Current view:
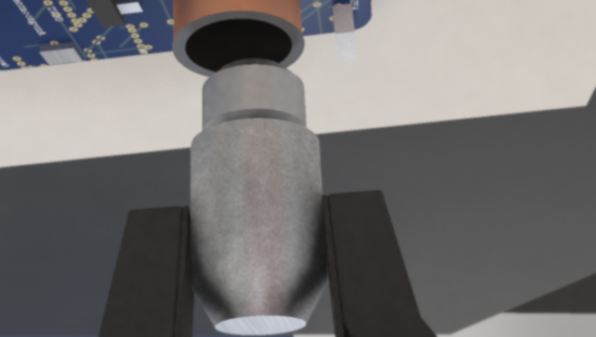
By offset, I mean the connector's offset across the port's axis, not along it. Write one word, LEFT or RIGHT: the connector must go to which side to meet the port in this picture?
LEFT
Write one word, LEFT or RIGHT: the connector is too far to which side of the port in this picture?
RIGHT
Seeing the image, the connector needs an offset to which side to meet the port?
The left
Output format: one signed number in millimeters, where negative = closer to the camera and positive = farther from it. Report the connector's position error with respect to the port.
3.3
